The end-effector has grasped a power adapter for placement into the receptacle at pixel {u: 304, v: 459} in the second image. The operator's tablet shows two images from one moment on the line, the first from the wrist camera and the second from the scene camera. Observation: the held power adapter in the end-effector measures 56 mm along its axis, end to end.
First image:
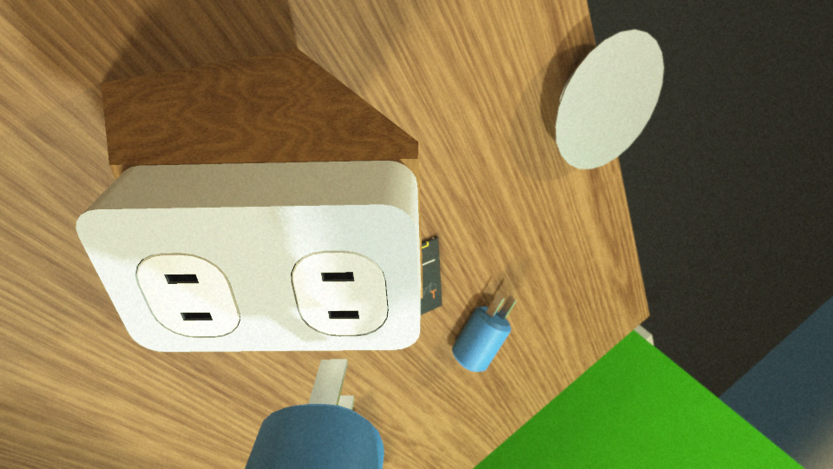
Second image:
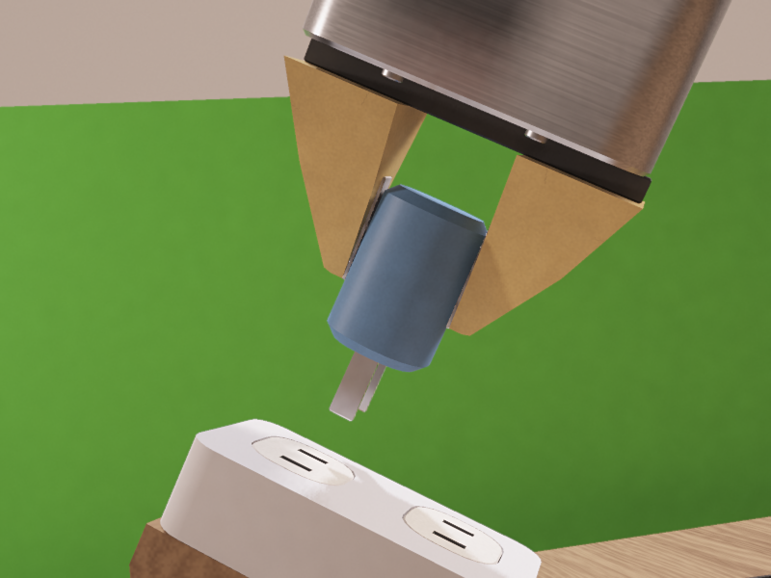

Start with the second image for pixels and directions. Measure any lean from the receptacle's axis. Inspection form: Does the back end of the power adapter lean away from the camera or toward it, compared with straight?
The back end leans 5° toward the camera.
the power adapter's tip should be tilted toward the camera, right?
yes
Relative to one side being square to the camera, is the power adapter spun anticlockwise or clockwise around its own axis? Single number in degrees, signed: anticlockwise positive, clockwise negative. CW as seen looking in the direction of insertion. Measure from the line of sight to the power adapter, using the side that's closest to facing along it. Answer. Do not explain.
-10
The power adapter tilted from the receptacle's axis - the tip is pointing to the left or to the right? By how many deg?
Left, 1 deg
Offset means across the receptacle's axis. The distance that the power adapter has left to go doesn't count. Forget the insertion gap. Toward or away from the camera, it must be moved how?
Toward the camera
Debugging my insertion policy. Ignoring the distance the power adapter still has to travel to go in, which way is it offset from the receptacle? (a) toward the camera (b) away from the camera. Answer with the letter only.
b
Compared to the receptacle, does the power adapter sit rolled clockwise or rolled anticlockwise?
Anticlockwise
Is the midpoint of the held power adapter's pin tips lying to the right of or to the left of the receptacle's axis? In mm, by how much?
Right, 5 mm
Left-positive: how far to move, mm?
5 mm
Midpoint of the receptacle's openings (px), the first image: (340, 296)
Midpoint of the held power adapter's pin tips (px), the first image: (338, 378)
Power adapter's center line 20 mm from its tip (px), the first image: (321, 449)
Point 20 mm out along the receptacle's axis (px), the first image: (328, 360)
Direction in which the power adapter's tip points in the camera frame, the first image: [0.06, -0.52, 0.85]
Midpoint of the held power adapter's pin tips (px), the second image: (347, 411)
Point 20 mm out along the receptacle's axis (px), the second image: (338, 380)
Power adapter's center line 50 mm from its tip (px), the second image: (430, 227)
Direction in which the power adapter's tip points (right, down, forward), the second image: [-0.41, 0.90, 0.14]
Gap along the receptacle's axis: 11 mm
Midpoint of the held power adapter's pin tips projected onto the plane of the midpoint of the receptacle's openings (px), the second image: (329, 452)
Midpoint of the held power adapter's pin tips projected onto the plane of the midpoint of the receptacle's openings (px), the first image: (344, 344)
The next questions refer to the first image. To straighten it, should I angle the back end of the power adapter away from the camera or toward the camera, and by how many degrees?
Away from the camera, 4 degrees
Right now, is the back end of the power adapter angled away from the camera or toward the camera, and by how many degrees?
Toward the camera, 4 degrees
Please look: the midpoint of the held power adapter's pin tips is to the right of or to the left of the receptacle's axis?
Right
